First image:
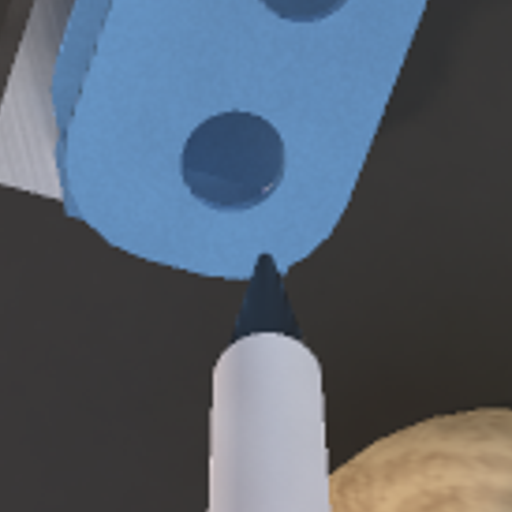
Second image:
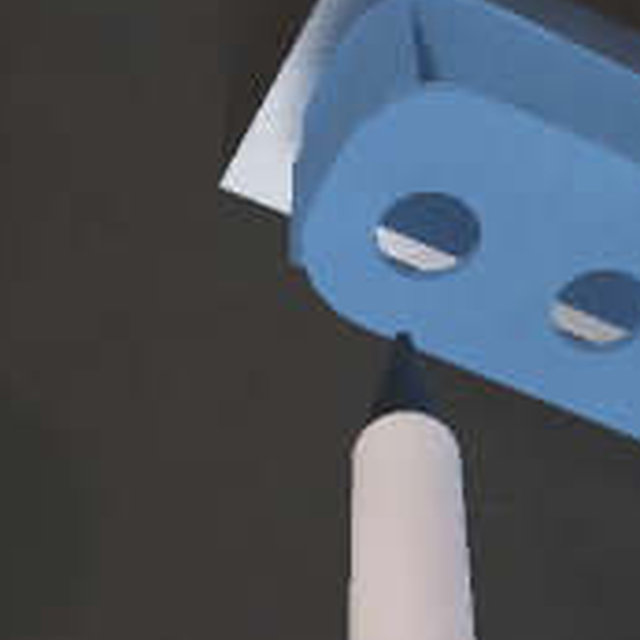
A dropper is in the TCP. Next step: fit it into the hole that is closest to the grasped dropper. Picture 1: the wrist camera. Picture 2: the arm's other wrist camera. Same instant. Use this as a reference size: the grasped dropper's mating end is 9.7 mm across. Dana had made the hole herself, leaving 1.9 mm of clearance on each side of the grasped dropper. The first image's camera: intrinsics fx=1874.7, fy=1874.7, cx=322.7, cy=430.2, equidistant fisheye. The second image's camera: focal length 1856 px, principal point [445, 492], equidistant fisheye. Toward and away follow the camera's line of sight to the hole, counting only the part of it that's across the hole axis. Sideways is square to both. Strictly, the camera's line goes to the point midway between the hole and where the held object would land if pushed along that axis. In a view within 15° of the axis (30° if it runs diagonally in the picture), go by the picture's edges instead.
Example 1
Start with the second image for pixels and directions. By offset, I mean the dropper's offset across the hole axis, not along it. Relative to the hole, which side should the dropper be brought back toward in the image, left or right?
Right
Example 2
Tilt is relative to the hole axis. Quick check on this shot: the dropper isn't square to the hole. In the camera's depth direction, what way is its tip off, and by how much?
Away from the camera, 9.5°
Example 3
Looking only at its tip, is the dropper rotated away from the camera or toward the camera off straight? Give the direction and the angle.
Away from the camera, 9.5°
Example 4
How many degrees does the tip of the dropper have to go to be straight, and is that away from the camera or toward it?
9.5°, toward the camera
